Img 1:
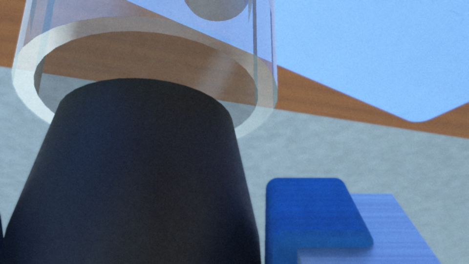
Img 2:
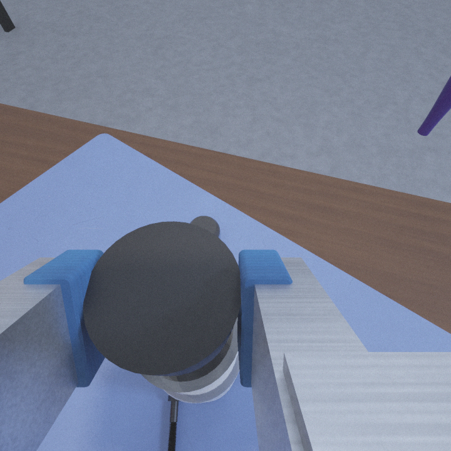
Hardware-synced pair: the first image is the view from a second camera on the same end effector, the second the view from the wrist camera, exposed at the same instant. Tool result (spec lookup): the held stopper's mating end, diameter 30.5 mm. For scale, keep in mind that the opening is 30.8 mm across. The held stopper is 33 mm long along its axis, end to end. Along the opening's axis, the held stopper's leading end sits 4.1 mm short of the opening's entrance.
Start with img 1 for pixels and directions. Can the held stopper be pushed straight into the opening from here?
Yes. It's lined up and straight, so slide it straight in.
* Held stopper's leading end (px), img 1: (146, 124)
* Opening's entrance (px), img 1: (148, 97)
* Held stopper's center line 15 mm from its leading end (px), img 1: (138, 230)
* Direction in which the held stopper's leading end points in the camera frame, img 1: [0.00, -0.90, 0.44]
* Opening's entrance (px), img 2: (185, 327)
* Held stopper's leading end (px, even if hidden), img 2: (183, 324)
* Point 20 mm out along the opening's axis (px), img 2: (176, 309)
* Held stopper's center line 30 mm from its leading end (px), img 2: (166, 291)
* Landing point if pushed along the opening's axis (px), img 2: (185, 327)
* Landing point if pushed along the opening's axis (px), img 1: (148, 97)
